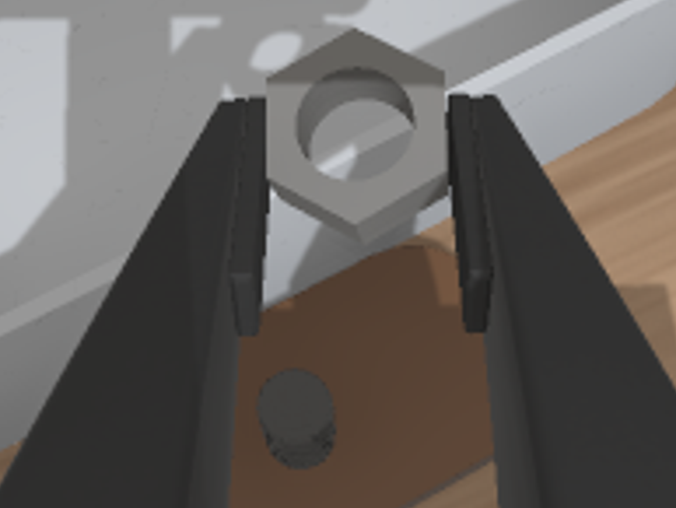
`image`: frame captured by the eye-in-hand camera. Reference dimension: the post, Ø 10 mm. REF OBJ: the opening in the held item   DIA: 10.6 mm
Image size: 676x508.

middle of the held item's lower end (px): (363, 151)
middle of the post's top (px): (294, 404)
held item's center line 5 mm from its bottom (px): (358, 135)
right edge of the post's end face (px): (331, 400)
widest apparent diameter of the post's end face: 75 px
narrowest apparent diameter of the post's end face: 71 px
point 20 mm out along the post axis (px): (282, 353)
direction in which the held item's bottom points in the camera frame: [0.12, 0.30, 0.95]
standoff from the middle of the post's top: 43.1 mm
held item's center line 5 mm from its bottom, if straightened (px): (363, 124)
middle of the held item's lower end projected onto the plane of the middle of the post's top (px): (364, 313)
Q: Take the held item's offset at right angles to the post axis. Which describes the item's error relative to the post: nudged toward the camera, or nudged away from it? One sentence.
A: It's nudged away from the camera.
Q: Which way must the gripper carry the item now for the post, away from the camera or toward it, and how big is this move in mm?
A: Toward the camera, 11.4 mm.
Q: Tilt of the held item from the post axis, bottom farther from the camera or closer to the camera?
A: farther
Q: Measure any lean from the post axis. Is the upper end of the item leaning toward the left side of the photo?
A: Yes
